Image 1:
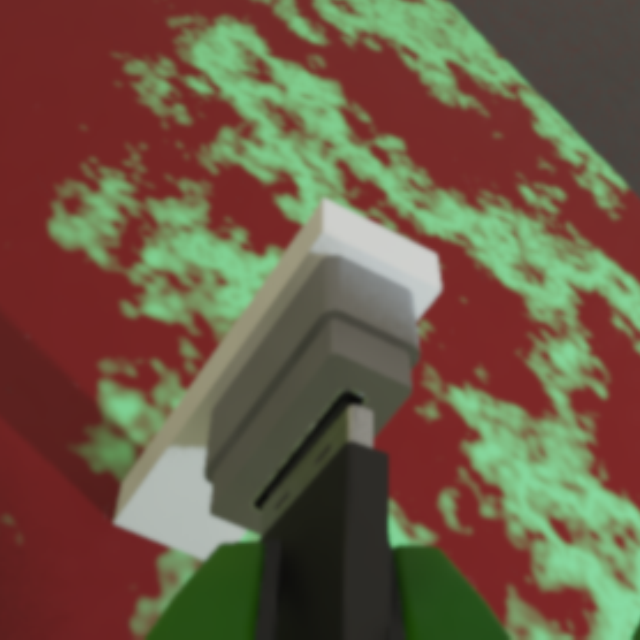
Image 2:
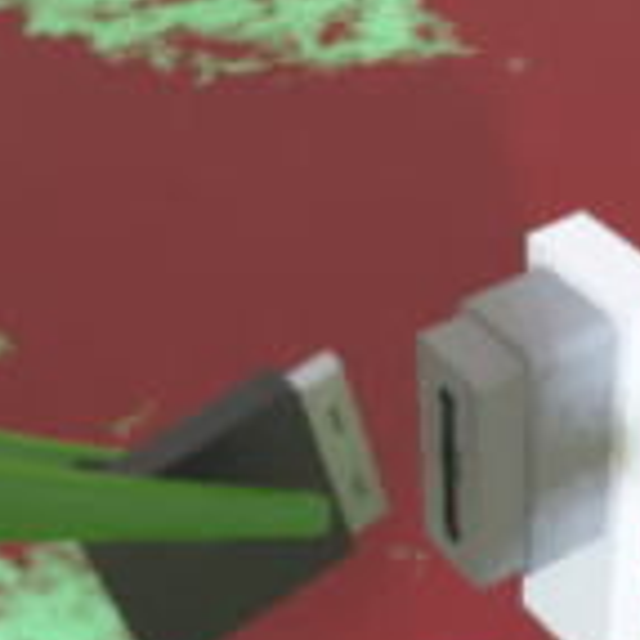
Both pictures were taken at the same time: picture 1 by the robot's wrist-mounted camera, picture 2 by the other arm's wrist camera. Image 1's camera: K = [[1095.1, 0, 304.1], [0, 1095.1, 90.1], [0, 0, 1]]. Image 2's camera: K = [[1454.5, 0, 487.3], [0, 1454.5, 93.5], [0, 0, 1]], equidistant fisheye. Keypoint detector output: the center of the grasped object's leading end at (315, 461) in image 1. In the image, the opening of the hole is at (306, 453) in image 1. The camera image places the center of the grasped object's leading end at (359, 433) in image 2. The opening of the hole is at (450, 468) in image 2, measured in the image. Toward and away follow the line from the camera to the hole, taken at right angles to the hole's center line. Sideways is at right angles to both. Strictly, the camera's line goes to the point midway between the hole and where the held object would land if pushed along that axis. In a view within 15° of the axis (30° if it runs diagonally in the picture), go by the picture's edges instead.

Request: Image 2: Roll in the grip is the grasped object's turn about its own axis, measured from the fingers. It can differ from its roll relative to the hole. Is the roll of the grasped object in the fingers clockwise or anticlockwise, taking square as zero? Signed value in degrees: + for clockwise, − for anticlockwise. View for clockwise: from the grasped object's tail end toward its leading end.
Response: 26

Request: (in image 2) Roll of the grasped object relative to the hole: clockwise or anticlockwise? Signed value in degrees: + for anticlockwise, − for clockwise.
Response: 4

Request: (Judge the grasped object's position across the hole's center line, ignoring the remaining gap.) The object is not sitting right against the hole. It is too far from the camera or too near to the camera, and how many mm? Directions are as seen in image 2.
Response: Too near to the camera, by 5.4 mm.

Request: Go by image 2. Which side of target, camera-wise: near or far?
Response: Near.

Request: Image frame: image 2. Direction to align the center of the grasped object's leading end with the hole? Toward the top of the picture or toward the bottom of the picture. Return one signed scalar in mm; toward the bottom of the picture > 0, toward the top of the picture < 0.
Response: 11.3

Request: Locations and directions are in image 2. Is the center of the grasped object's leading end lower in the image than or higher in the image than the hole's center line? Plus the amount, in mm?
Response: higher, 11.3 mm

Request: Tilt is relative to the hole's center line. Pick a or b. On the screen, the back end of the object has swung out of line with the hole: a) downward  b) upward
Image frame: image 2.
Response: a

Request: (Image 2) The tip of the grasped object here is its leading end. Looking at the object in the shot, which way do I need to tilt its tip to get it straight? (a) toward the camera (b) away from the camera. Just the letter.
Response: b

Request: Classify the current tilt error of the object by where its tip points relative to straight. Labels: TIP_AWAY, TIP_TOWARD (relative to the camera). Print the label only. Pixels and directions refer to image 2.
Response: TIP_TOWARD
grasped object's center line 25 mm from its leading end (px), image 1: (307, 609)
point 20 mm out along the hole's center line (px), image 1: (304, 545)
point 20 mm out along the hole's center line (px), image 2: (345, 519)
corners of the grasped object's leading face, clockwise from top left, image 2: (324, 347), (341, 361), (391, 512), (375, 497)
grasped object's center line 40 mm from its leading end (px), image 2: (145, 572)
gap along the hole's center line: 13.7 mm
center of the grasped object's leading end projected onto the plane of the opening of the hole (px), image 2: (431, 400)
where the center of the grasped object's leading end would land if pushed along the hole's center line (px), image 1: (316, 402)

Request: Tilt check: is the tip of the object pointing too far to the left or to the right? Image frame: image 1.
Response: right

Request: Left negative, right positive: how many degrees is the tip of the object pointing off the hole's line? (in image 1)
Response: 2°
